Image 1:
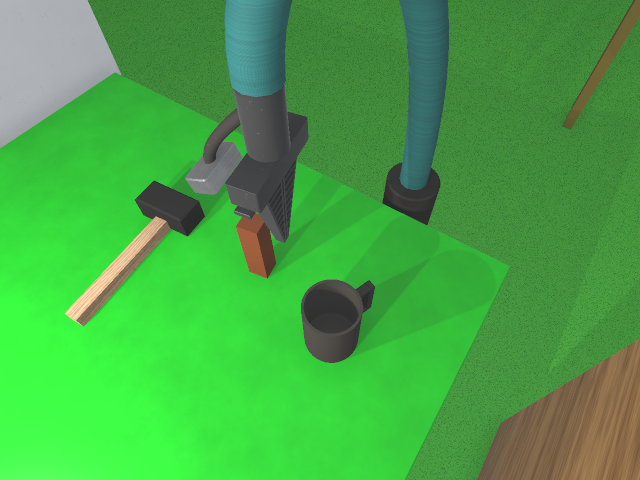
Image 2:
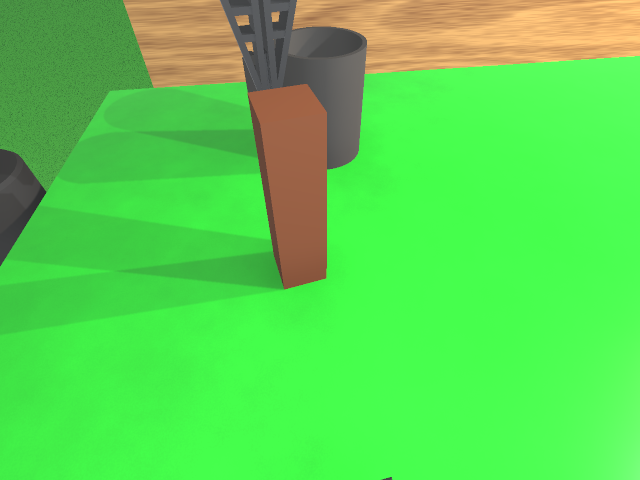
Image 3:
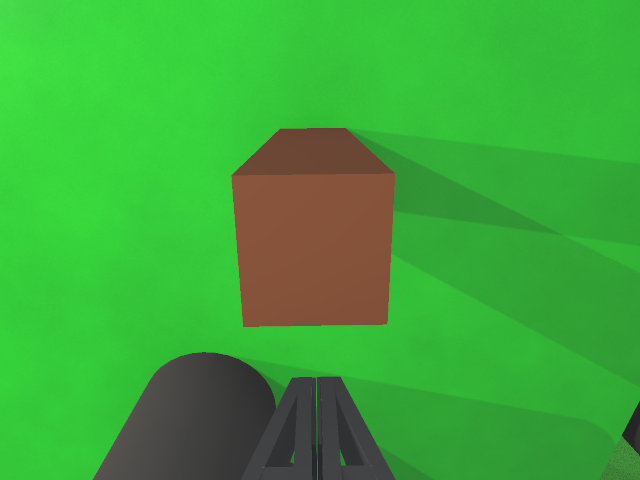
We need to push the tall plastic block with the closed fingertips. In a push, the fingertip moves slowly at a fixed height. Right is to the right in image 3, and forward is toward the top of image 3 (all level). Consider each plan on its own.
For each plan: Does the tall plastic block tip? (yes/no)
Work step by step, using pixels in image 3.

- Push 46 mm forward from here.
Center of mass: (313, 189)
Path: (316, 397) to (314, 222)
The push is 105 mm up, and the edge of the base is 15 mm past the center of mass.
Tipping takes table friction over about 0.1, and most tables have more.
Answer: yes

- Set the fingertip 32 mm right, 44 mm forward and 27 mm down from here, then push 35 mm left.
Center of mass: (313, 189)
Path: (429, 202) to (307, 204)
The push is 78 mm up, and the edge of the base is 15 mm past the center of mass.
Tipping takes table friction over about 0.2, and most tables have more.
Answer: yes
